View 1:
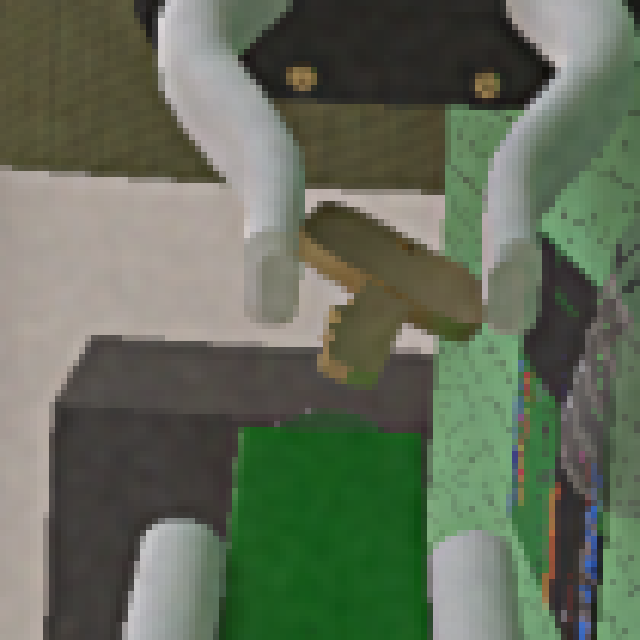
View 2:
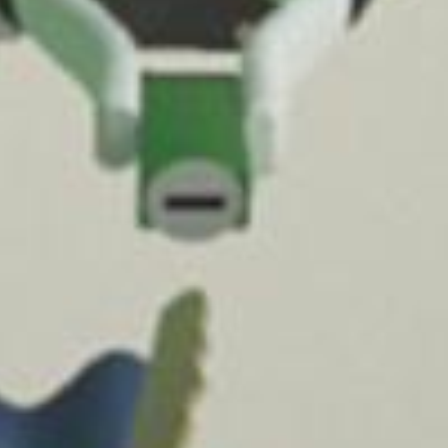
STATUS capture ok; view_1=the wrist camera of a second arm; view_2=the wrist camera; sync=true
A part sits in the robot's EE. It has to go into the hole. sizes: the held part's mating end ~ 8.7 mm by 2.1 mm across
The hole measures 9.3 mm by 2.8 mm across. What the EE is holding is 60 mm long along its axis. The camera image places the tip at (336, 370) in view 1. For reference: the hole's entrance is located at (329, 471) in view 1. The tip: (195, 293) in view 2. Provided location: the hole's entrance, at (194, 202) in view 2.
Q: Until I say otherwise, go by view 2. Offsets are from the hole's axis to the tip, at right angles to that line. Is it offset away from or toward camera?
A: Away
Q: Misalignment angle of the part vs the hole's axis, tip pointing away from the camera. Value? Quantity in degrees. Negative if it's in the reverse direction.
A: -15
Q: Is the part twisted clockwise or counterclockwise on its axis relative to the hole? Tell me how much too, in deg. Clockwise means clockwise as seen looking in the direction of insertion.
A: 25° counterclockwise
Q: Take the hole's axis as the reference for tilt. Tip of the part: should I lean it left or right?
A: Left.
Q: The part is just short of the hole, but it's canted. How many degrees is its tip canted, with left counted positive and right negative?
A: -11°
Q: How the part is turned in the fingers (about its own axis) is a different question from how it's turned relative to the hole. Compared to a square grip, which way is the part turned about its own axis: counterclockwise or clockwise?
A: Counterclockwise
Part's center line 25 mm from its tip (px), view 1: (370, 311)
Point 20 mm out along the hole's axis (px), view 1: (332, 362)
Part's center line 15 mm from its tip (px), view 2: (178, 378)
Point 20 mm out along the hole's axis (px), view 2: (199, 274)
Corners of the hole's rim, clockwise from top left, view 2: (163, 193), (226, 195), (224, 210), (163, 209)
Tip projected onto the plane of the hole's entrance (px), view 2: (190, 214)
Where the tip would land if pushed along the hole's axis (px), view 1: (333, 488)
